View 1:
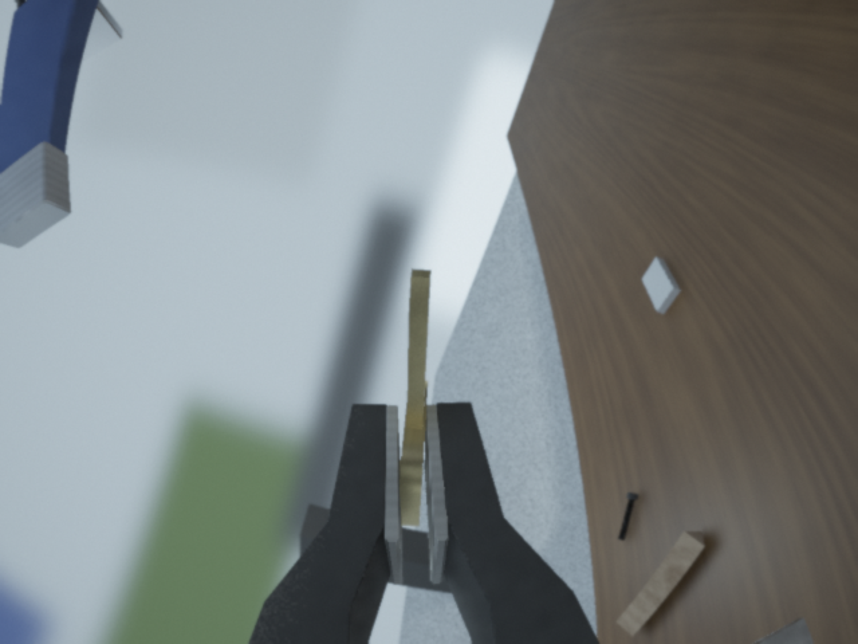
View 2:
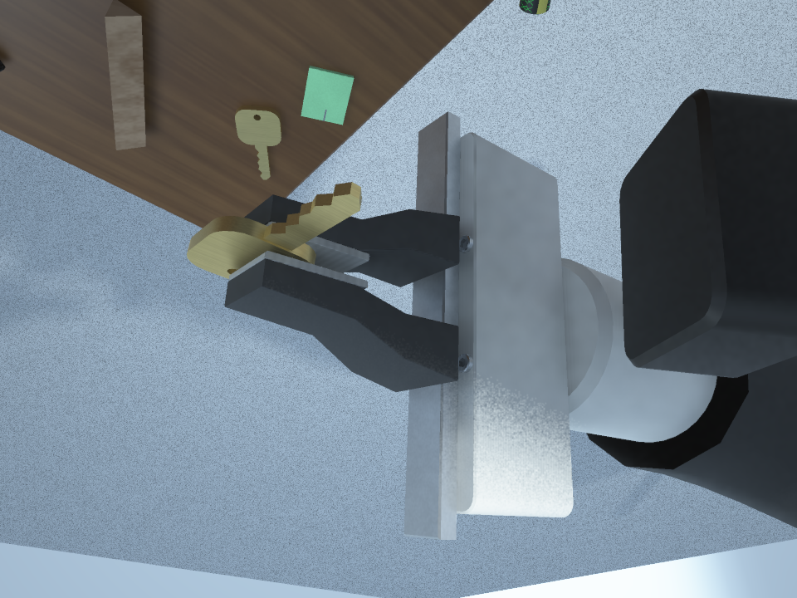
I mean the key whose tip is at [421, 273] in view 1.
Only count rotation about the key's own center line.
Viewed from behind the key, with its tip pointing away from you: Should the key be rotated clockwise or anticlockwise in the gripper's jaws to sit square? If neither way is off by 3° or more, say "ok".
clockwise
